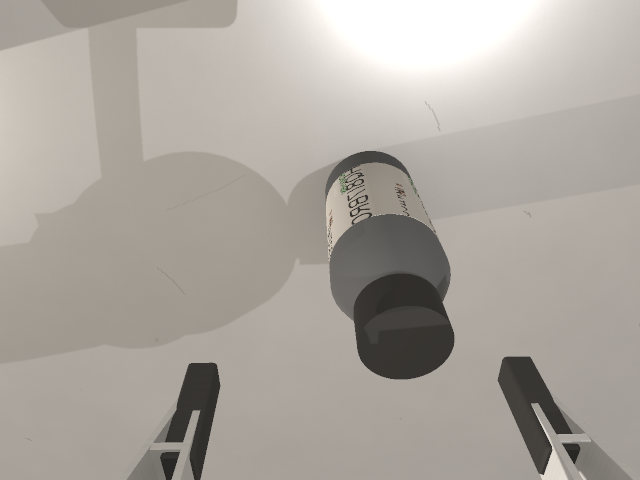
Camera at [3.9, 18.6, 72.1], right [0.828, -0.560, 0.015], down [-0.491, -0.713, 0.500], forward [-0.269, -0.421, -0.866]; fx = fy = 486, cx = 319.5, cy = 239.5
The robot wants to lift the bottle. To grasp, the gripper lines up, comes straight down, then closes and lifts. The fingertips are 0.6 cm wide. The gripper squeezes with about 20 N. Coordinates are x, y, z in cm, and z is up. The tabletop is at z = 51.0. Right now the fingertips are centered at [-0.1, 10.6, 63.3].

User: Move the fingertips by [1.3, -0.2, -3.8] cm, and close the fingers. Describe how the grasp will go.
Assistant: It slips out as the fingers close.
